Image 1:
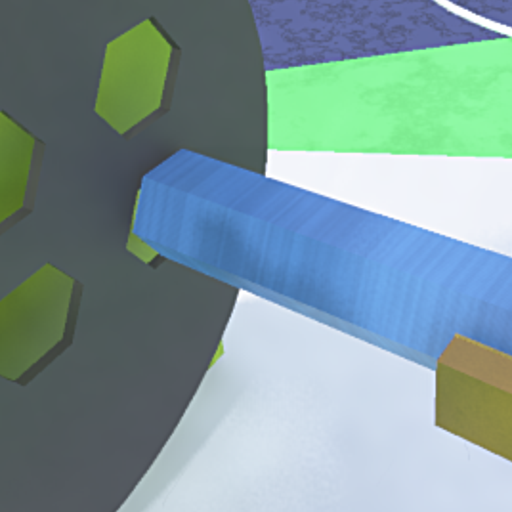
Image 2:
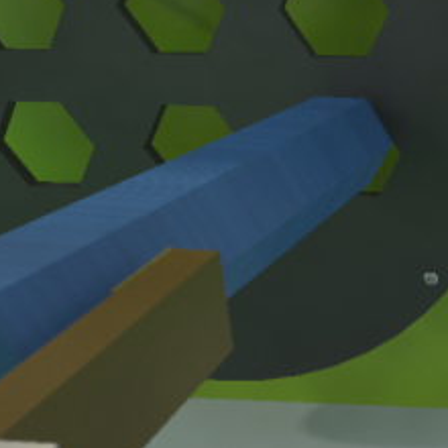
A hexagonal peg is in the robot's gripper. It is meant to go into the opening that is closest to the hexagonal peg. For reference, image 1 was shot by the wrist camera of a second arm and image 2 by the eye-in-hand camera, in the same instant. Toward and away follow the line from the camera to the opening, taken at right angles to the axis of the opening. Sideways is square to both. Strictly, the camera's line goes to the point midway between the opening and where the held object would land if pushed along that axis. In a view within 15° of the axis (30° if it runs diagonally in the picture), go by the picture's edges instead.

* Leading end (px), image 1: (172, 202)
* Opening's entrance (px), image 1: (166, 214)
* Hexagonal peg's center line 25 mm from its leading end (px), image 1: (233, 225)
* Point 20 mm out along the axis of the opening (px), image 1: (215, 235)
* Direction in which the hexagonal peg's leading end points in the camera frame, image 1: [-0.80, -0.23, 0.55]
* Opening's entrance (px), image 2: (348, 153)
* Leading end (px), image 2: (343, 140)
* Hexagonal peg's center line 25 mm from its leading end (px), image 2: (306, 162)
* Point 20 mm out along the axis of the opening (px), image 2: (323, 175)
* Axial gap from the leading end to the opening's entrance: 3.2 mm
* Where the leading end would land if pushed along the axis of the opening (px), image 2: (347, 137)
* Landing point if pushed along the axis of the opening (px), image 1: (164, 199)
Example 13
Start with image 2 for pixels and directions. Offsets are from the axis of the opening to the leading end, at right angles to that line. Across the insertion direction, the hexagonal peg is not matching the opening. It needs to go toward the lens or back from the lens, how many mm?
Back from the lens, 4.1 mm.
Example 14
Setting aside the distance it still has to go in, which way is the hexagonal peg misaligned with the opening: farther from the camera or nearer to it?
Nearer
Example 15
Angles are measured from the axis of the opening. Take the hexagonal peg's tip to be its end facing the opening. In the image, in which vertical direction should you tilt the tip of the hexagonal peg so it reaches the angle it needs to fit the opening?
Up
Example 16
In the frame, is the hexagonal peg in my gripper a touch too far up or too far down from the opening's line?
up
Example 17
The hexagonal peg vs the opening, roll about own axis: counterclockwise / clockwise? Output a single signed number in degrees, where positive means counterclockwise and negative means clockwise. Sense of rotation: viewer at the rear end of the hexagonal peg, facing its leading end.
-1
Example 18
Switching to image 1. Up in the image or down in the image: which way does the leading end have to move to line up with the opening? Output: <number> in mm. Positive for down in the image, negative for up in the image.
4.1
